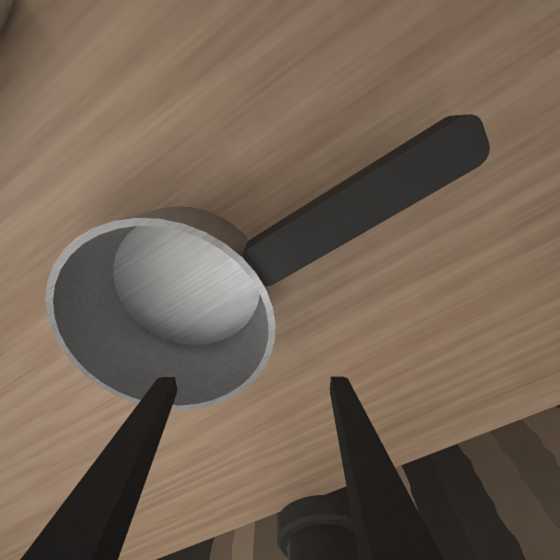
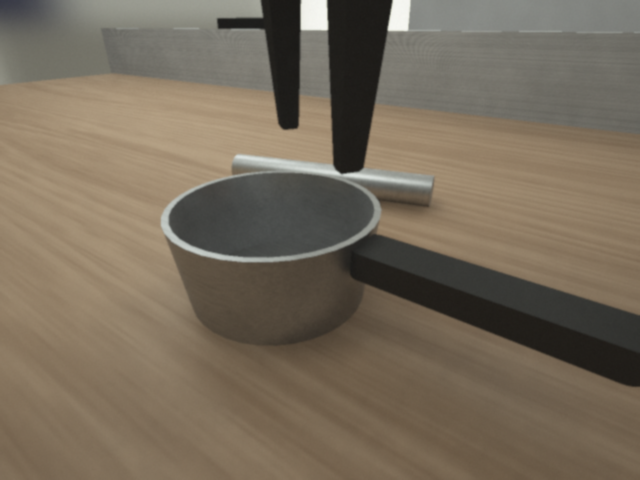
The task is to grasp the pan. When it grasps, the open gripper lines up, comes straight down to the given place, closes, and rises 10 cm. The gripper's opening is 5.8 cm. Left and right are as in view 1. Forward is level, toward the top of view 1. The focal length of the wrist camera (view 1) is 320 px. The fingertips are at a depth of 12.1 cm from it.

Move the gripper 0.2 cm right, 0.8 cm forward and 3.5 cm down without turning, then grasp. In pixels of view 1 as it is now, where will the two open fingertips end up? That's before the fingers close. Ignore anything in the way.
(200, 316) and (325, 316)

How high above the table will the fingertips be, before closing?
6.2 cm

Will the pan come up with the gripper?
No.

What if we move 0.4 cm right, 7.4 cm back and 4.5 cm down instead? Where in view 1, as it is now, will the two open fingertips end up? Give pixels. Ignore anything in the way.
(221, 423) and (317, 423)

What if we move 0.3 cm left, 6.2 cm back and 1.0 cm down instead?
(193, 466) and (312, 465)

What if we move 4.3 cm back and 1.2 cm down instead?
(196, 435) and (320, 434)

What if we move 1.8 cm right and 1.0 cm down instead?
(228, 365) and (371, 365)
